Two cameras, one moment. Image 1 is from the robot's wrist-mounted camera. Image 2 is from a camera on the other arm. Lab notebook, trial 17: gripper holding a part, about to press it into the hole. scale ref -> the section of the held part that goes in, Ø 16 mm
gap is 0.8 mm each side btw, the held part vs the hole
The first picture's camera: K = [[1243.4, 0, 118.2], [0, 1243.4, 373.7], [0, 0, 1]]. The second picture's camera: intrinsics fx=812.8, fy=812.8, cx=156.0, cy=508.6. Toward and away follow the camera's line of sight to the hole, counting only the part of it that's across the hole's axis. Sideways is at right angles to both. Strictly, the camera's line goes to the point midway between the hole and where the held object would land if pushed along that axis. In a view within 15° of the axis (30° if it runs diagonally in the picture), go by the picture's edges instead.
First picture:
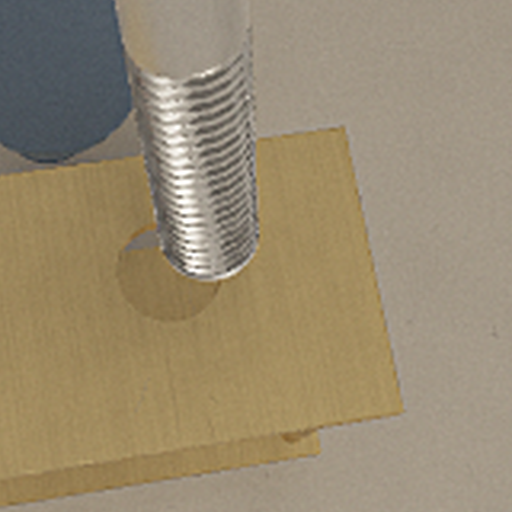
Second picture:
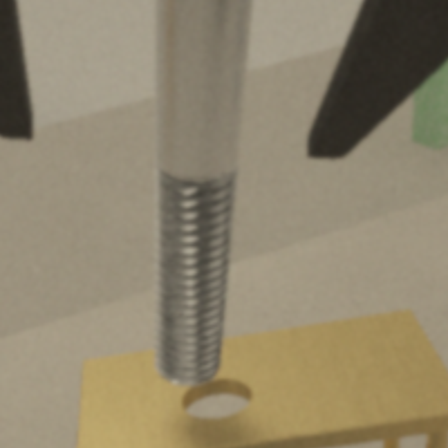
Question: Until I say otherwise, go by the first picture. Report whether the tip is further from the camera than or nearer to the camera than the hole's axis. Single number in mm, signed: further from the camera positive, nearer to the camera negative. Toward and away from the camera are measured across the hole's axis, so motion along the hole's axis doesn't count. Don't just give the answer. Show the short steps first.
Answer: The first picture: tip at (209, 239), hole at (169, 270)
The second picture: tip at (187, 364), hole at (216, 397)
Let g be the gap along the axis, d the offset away from the first picture's camera, and s the offset to the right in the first picture
s ≈ 4.0 mm
In the first picture it looks 7.0 mm out along the axis: 0.27 g + 0.96 d - 0.03 s = 7.0
In the second picture it looks 8.7 mm out along the axis: 0.84 g - 0.45 d + 0.29 s = 8.7
Solving: g = 11.3 mm, d = 4.3 mm
=> 4.3
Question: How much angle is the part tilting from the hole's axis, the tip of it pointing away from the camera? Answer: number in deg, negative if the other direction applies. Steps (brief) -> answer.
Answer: Tip at (209, 239)
50 mm back along its center line: (186, 40)
If it were straight, that would be at (266, 123)
The difference has a component of 51.5 px further from the camera
At about 7.74 px/mm, that's 51.5 / 7.74 = 6.7 mm
Its top leans asin(6.7 / 50) = 8° that way, so its tip points nearer to the camera
=> -8
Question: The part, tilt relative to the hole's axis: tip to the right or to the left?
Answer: Right
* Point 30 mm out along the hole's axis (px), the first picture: (190, 217)
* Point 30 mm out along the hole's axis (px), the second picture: (201, 284)
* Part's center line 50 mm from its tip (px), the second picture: (196, 169)
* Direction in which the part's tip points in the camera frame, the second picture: [0.00, 0.58, 0.81]
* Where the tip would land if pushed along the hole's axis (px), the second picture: (193, 404)
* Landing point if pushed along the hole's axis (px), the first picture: (201, 257)
